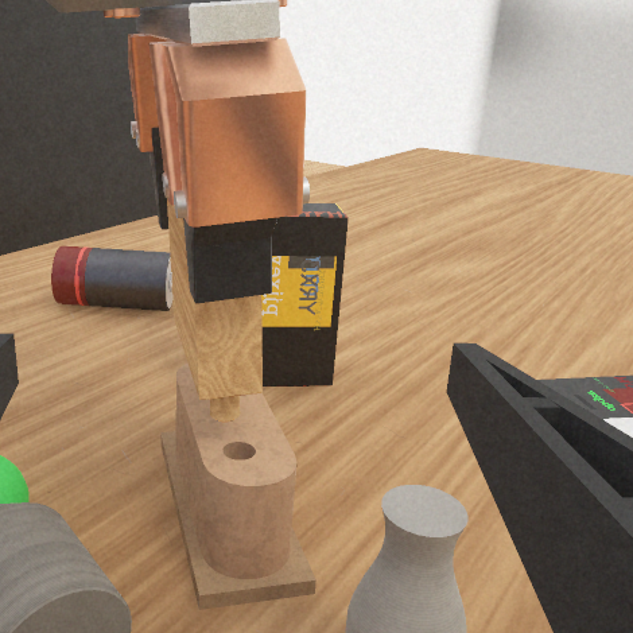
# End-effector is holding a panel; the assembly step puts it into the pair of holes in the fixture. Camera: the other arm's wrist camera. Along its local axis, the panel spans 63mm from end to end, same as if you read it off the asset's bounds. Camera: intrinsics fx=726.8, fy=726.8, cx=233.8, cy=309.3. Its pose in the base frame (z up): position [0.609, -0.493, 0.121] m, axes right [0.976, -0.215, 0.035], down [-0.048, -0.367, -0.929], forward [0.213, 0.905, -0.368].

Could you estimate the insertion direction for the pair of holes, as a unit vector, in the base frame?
[0.00, 0.00, -1.00]
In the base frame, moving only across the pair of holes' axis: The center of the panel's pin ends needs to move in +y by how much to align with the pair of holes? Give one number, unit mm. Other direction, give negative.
-6.5
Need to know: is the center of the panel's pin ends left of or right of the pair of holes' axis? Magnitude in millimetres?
3.1 mm left
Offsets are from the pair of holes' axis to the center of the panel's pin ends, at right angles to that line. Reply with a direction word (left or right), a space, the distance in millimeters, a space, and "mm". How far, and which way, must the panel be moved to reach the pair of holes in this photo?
right 3.1 mm
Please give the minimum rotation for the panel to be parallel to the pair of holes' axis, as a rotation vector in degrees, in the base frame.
[0, 3, 0]
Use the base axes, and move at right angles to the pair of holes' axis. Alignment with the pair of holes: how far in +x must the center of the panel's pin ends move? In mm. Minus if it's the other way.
1.8
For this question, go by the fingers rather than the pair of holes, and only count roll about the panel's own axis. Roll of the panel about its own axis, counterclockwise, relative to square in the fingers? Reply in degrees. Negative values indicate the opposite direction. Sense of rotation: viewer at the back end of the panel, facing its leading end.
-1.1
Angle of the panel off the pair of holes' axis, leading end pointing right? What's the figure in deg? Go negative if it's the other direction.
3.4
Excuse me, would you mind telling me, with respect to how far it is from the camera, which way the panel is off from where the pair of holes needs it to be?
Too far from the camera
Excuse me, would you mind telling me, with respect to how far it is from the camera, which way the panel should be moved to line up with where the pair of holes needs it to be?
Nearer the camera
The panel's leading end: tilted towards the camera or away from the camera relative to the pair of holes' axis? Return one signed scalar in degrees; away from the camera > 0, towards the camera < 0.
0.6
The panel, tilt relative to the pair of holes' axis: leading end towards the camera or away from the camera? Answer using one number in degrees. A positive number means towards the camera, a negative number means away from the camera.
-0.6
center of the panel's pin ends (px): (215, 387)
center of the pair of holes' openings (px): (226, 420)
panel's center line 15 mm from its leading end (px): (212, 333)
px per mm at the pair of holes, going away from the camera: 2.1
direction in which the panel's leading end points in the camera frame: [0.03, 0.93, 0.38]
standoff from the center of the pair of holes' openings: 5.7 mm
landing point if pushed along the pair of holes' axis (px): (214, 407)
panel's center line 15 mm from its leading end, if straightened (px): (216, 333)
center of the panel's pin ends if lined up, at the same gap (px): (227, 399)
